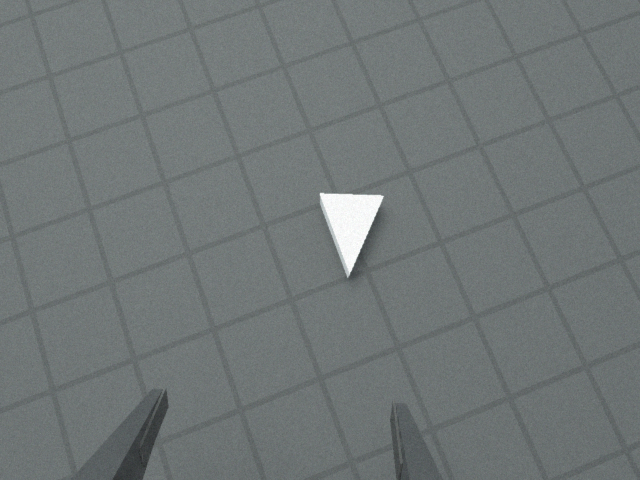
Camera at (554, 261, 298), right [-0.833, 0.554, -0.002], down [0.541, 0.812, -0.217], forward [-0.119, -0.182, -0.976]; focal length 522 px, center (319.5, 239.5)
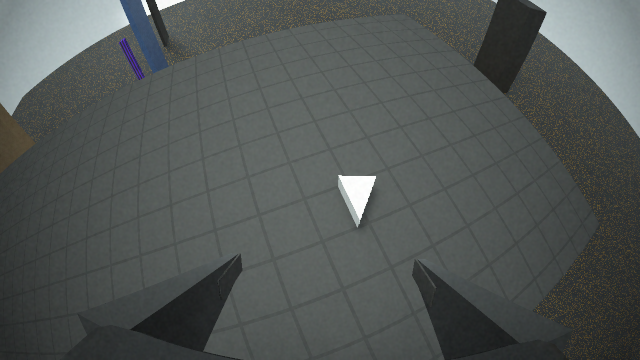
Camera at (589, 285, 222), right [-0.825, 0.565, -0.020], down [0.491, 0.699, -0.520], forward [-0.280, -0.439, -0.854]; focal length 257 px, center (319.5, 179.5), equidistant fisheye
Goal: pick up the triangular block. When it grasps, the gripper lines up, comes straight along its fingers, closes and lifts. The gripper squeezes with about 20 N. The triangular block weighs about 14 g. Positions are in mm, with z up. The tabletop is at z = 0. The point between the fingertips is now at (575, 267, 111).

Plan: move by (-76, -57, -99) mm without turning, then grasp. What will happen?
It's held firmly, and lifts cleanly.

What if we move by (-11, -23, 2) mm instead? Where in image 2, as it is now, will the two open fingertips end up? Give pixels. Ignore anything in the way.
(240, 210) and (400, 215)

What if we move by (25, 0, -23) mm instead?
(216, 294) and (362, 305)
